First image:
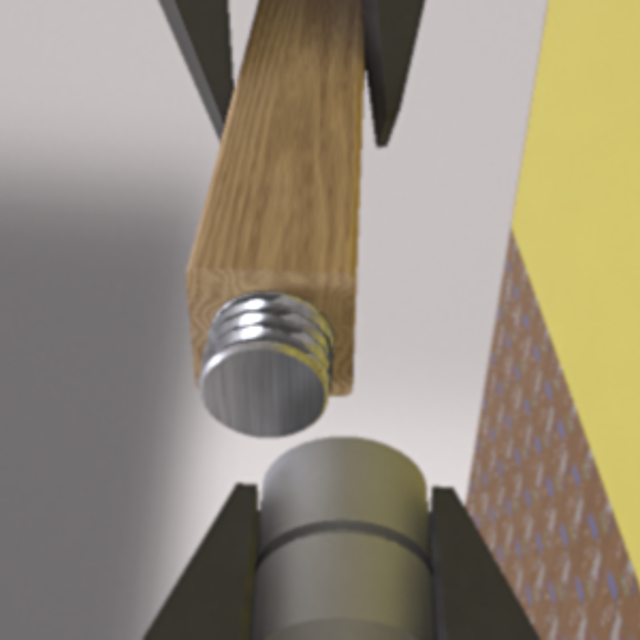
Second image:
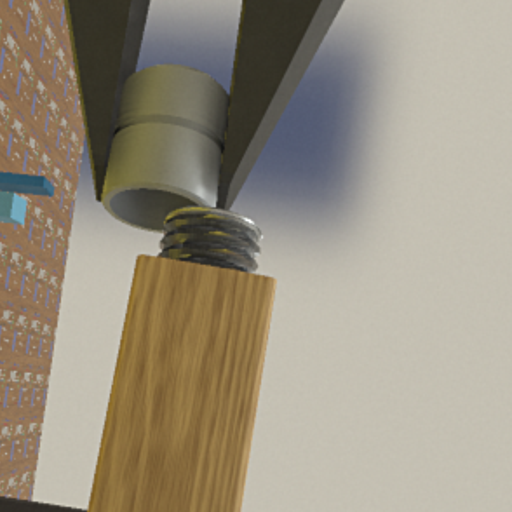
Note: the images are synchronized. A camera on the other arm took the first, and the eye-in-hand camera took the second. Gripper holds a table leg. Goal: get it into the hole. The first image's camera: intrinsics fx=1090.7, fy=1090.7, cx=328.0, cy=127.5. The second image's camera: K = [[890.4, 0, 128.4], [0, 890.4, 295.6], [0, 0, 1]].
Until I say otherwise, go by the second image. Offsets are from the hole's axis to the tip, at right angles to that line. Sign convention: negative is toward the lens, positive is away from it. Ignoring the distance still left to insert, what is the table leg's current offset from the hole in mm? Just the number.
-9.8
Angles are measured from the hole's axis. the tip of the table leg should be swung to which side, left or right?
left
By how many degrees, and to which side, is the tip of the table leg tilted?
2° to the right
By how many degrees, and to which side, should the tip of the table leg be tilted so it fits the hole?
2° to the left
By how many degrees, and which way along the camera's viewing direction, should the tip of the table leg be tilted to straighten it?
2° away from the camera
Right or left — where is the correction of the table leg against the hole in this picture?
Left
